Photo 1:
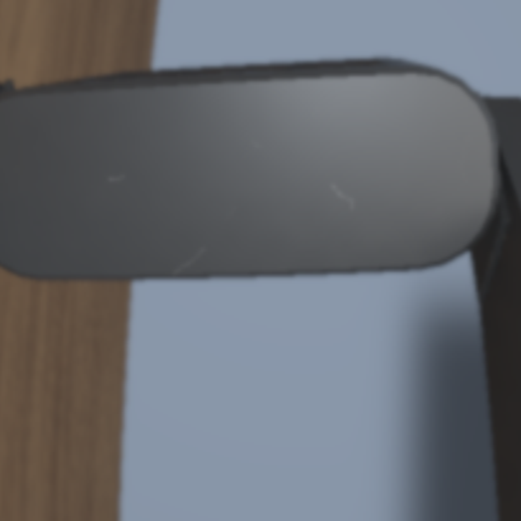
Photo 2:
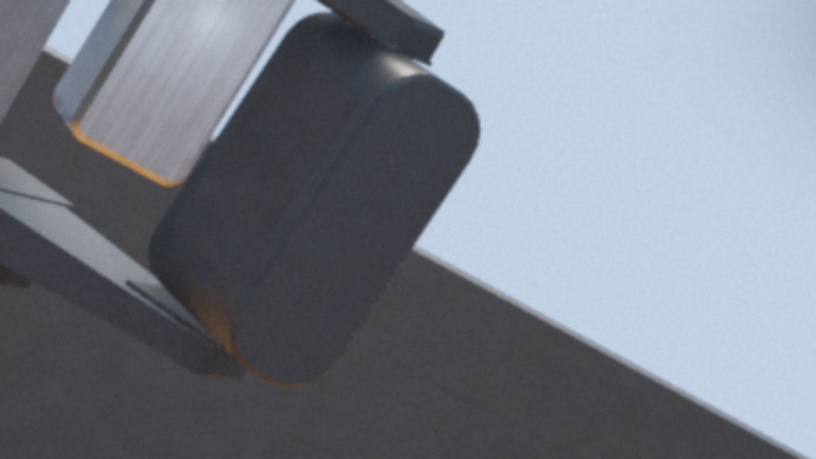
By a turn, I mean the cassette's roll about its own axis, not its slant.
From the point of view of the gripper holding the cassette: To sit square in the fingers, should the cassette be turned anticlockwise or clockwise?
clockwise
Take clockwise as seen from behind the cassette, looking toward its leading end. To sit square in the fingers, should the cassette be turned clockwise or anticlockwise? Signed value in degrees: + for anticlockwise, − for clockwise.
-4.8
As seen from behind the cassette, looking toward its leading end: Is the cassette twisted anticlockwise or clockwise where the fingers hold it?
anticlockwise
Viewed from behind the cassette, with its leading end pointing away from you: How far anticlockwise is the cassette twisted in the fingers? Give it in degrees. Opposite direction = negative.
4.8
